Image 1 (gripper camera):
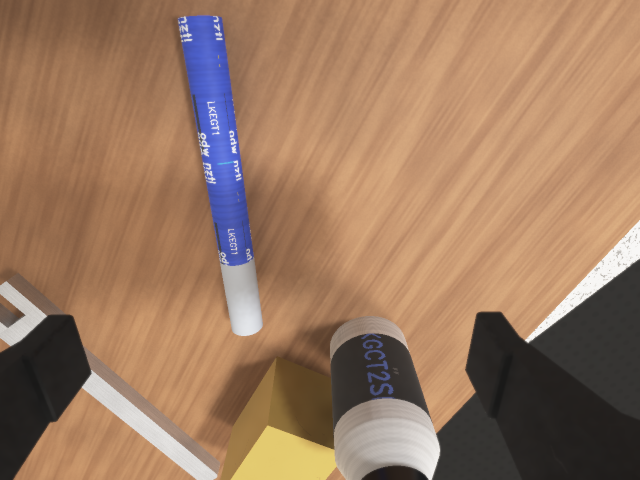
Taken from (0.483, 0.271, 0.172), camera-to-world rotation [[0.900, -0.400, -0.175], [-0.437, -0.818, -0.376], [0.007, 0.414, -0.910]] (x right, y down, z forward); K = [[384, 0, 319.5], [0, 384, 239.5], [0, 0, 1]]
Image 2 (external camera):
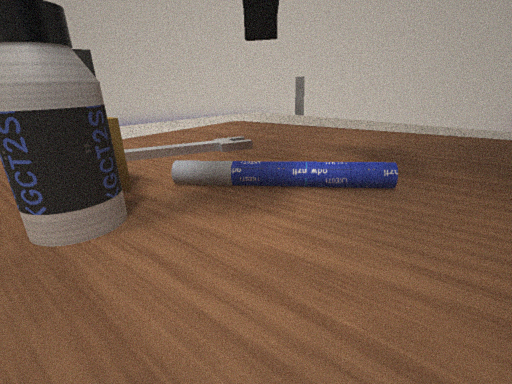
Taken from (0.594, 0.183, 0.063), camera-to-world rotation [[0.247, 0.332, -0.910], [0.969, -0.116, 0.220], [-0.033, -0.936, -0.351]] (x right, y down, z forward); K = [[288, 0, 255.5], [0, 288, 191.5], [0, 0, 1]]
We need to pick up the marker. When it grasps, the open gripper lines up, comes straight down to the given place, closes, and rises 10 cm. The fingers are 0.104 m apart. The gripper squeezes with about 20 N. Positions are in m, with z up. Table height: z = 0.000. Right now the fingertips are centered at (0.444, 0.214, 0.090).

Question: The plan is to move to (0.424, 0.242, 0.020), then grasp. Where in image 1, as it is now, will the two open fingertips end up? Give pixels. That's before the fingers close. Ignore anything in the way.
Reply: (96, 203) and (345, 202)

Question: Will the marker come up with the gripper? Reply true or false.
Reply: false

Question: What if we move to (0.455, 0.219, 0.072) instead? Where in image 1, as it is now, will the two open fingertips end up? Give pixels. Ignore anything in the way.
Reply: (137, 282) and (482, 280)

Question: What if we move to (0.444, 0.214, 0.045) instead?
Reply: (149, 266) and (426, 264)

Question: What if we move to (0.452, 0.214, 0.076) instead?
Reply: (131, 304) and (479, 302)

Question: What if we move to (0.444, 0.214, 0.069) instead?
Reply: (119, 301) and (446, 299)

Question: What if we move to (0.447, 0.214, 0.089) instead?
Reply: (94, 339) and (479, 336)

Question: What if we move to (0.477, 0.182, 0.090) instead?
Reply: (253, 384) and (616, 381)

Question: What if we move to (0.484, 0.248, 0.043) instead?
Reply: (189, 133) and (506, 132)

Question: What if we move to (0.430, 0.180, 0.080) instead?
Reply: (137, 413) and (449, 410)
